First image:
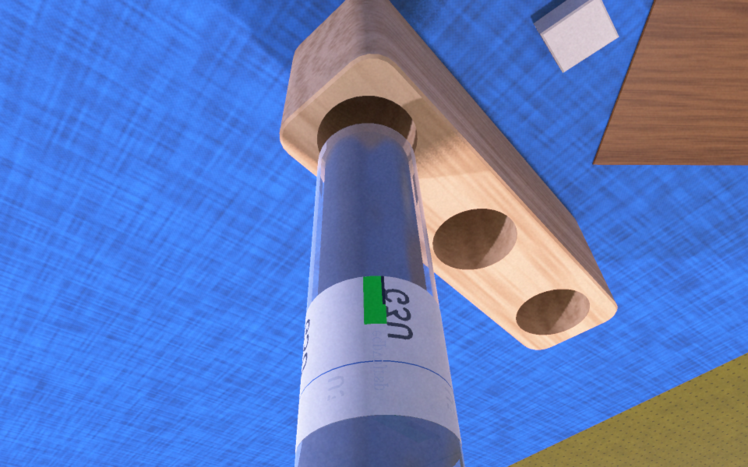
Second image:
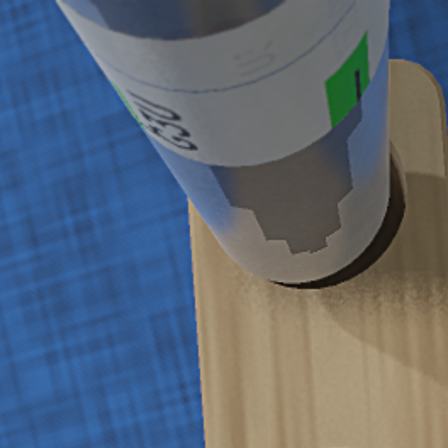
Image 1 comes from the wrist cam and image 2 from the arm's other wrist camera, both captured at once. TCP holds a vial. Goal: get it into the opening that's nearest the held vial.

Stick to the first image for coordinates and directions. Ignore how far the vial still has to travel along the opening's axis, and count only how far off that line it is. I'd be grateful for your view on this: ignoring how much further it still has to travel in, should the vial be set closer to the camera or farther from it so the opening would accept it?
closer

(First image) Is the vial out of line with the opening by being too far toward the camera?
No

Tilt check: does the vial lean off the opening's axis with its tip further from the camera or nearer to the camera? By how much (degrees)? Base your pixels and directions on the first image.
0°

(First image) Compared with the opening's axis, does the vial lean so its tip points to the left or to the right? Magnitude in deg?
0°

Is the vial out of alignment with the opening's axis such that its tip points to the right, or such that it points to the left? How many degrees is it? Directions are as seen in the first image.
0°
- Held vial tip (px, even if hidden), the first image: (366, 163)
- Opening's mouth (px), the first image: (367, 141)
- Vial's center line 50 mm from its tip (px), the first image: (372, 306)
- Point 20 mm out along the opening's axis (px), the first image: (369, 184)
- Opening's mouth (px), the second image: (312, 198)
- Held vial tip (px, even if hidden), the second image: (297, 195)
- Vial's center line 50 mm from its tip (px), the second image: (250, 44)
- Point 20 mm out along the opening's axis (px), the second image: (301, 154)
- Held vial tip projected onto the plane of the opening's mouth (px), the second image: (301, 209)
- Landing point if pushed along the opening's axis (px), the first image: (366, 148)

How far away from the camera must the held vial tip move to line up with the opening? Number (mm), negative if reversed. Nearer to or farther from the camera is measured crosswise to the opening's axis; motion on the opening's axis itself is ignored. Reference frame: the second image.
1
